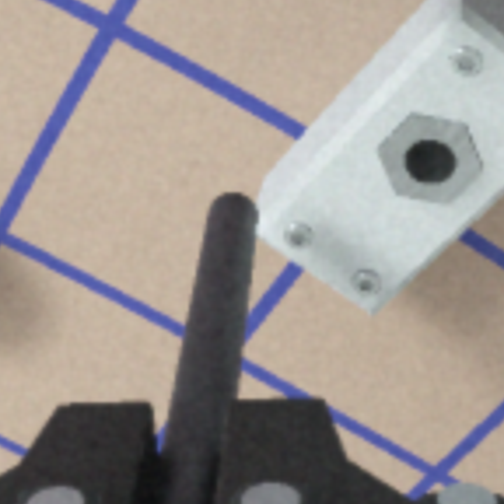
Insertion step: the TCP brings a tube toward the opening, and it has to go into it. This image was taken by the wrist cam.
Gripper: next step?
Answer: Tilt the tube's rear end 5° to the left and 9° further from the camera, pivoting on its tip. Move the tube 24.3 mm to the right and 8.2 mm nearer to the camera. Then push it straight in.

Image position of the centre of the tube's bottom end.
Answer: (233, 215)

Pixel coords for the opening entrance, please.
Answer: (430, 162)

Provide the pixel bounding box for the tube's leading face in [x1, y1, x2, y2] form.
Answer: [208, 192, 258, 237]

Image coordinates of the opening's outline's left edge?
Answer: (404, 156)

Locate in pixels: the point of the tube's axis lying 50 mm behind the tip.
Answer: (202, 415)

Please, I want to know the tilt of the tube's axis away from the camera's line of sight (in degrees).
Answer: 24°

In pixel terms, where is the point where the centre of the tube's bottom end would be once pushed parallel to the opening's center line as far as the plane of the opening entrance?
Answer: (246, 174)
